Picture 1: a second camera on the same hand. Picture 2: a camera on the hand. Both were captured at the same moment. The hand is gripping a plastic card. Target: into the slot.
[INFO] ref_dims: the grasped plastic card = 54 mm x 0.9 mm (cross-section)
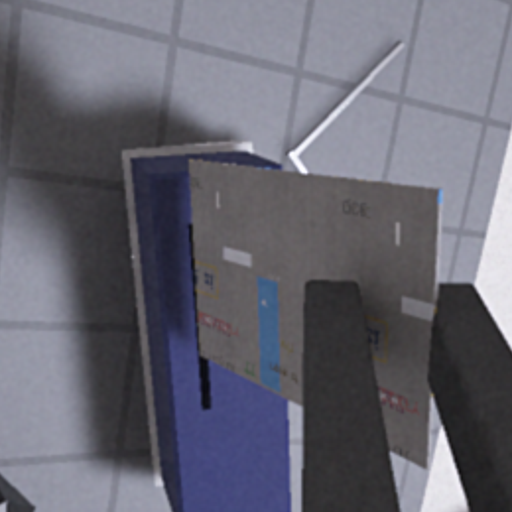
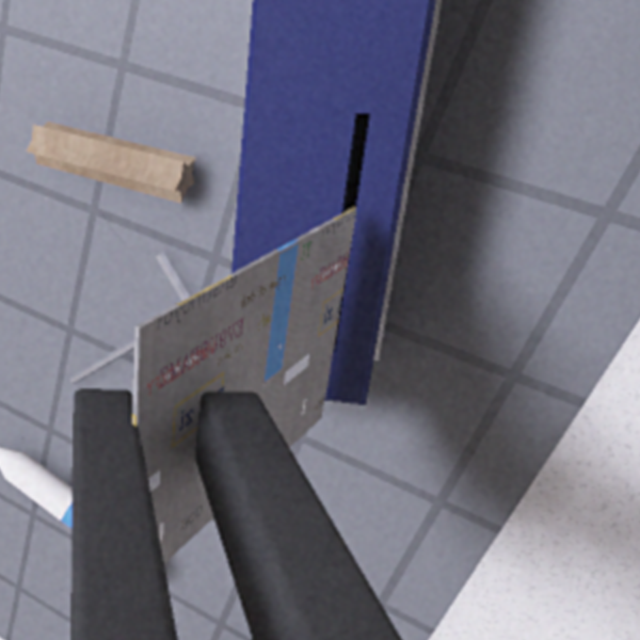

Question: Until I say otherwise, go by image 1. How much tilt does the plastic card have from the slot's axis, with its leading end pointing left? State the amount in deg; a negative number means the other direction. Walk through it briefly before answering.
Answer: Leading end at [195, 261]
50 mm back along its center line: [311, 298]
If it were straight, that would be at [244, 317]
The difference has a component of 71.0 px right
At about 4.44 px/mm, that's 71.0 / 4.44 = 16.0 mm
Its tail end leans asin(16.0 / 50) = 19° that way, so its leading end points left
=> 19
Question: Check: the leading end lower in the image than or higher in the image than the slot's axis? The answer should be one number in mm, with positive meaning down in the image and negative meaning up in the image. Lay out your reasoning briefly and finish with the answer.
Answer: Leading end at [195, 261], slot at [200, 320]
Gap along the axis ≈ 3.0 mm
Pushed straight in, it lands at [193, 258]
Its miss has a component of 62.8 px up in the image
Scale that way ≈ 3.42 px/mm
Offset = 62.8 / 3.42 = 18.4 mm
=> -18.4
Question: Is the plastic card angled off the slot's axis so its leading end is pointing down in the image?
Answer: Yes
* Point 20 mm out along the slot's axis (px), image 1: [217, 344]
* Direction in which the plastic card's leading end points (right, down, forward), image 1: [-0.61, -0.23, 0.76]
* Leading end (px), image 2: [336, 320]
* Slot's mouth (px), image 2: [344, 241]
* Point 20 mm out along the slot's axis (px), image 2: [338, 264]
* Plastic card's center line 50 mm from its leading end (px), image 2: [235, 396]
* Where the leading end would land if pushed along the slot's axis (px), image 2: [337, 316]
